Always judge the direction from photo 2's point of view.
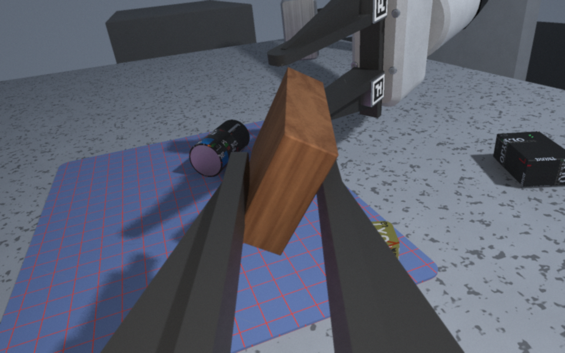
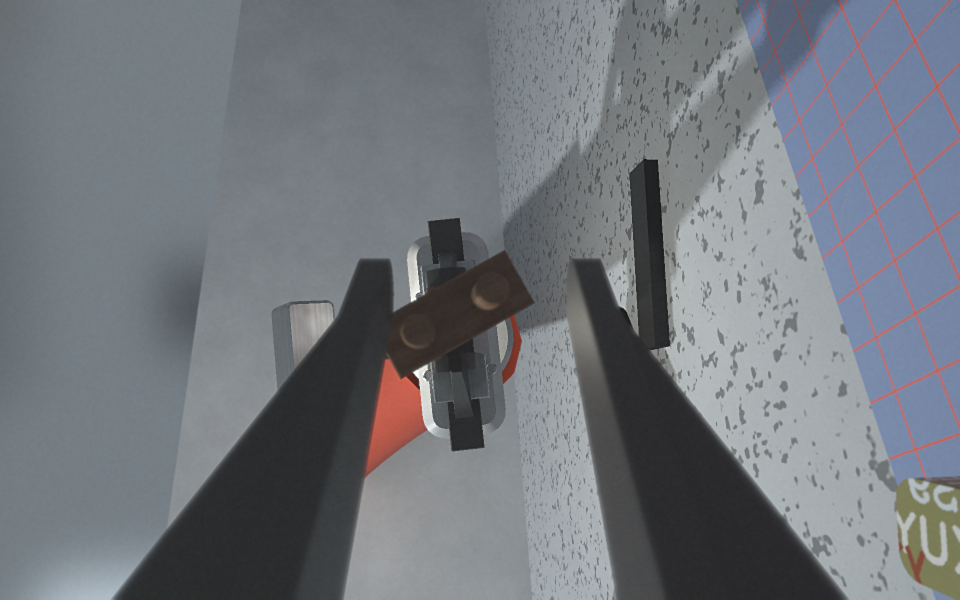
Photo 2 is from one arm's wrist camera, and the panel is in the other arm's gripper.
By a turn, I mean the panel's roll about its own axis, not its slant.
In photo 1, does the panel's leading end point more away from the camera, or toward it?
Away
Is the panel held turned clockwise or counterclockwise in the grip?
Counterclockwise
